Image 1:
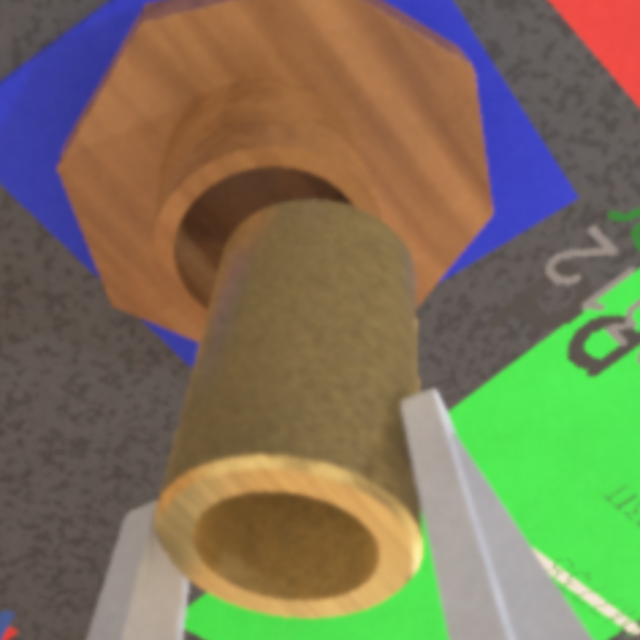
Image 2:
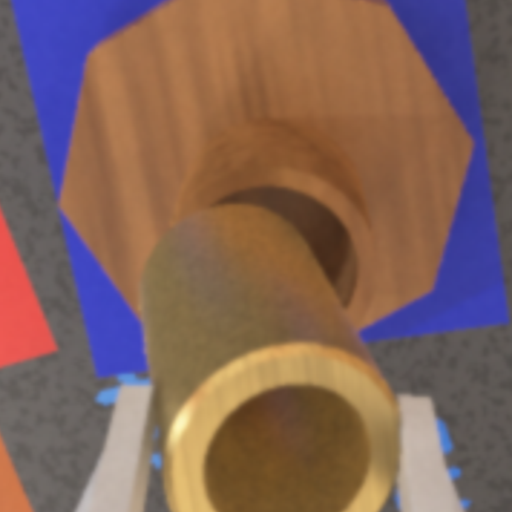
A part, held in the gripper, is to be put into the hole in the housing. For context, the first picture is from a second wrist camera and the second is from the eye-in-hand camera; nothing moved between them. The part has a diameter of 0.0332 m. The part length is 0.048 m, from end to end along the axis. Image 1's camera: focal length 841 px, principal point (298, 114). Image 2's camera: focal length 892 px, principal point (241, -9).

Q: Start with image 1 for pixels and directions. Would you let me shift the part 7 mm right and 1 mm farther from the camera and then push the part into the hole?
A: Not yet. That move goes the wrong way. Swing the part's tail end 12 deg right and 5 deg closer to the camera, pivoting on its leading end. Move the part 7 mm left and 1 mm farther from the camera. Then guide it straight in.
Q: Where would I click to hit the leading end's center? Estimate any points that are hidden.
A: (317, 277)
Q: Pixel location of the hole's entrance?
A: (270, 250)
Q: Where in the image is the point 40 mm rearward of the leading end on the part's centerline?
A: (292, 491)
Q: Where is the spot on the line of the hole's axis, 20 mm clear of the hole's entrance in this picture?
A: (278, 322)
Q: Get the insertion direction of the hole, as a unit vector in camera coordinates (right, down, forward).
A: [-0.10, -0.43, 0.90]
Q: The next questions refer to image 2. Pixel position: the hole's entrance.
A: (269, 268)
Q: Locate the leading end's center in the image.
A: (228, 289)
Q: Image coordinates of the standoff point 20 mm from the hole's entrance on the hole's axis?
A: (267, 324)
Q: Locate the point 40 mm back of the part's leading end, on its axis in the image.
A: (275, 426)
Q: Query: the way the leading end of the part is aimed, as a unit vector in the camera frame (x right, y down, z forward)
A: [-0.18, -0.16, 0.97]
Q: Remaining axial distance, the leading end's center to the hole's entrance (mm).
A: 11 mm
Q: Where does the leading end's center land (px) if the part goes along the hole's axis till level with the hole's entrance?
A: (232, 260)
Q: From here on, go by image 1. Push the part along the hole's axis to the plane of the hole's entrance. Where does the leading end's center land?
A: (310, 240)
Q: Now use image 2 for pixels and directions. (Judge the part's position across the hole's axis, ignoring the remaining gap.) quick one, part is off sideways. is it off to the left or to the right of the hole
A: to the left
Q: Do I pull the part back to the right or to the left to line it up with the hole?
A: right
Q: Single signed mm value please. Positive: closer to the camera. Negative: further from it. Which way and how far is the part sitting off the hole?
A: 1
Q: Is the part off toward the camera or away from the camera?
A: toward the camera
